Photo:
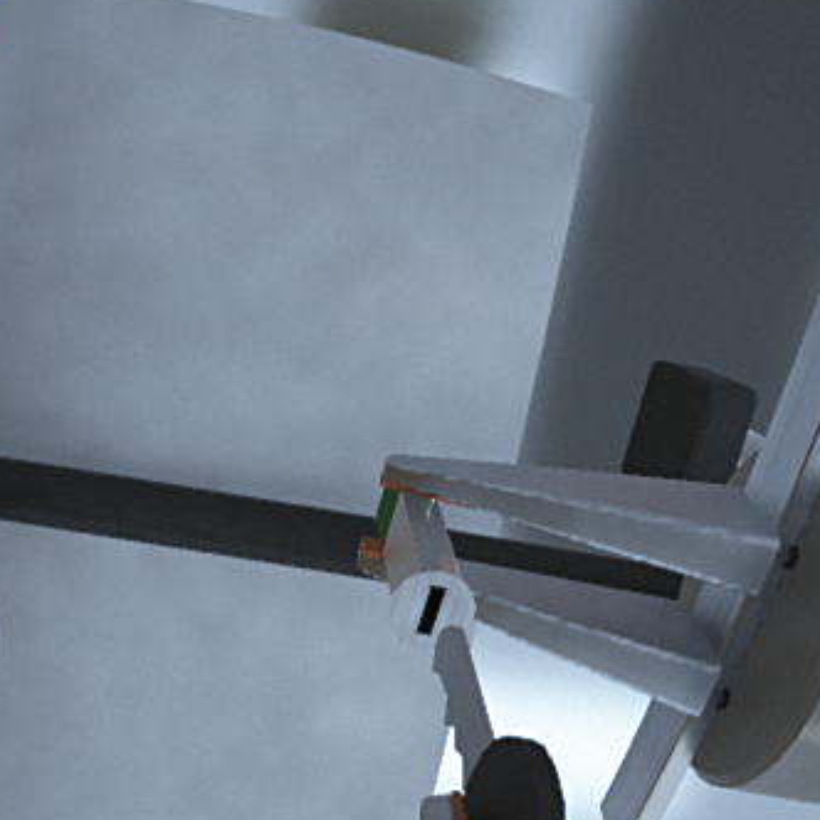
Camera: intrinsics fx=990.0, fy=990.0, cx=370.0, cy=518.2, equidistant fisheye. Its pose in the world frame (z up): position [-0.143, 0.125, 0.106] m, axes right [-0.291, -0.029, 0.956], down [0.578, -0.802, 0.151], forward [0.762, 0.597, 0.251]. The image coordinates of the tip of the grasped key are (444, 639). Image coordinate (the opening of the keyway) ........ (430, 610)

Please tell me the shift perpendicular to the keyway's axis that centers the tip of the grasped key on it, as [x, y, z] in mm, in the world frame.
[3.7, -2.0, 1.2]
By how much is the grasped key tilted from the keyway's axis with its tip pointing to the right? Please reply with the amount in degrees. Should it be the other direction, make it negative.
0
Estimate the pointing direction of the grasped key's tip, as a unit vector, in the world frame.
[0.46, 0.88, 0.09]
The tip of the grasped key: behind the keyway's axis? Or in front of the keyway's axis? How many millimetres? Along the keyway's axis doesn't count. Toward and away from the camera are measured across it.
4.3 mm in front
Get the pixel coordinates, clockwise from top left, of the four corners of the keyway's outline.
(431, 584), (447, 587), (430, 635), (415, 632)
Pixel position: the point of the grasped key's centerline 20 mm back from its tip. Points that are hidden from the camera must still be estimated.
(465, 720)
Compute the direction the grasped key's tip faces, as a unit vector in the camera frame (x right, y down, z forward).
[-0.07, -0.43, 0.90]
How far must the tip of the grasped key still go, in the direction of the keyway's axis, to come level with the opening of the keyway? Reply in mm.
15.8 mm
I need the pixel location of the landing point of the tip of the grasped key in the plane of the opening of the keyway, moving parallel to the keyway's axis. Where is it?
(430, 587)
